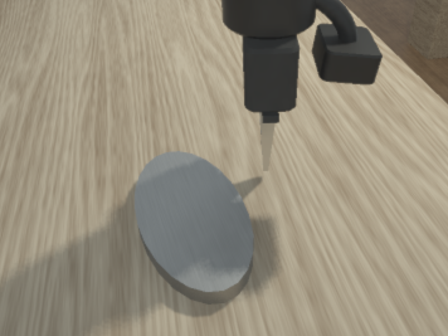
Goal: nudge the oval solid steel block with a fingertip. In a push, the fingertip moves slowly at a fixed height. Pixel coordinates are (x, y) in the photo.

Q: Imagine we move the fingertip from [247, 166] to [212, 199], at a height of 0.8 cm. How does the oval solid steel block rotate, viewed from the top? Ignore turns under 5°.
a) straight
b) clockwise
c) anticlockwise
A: a
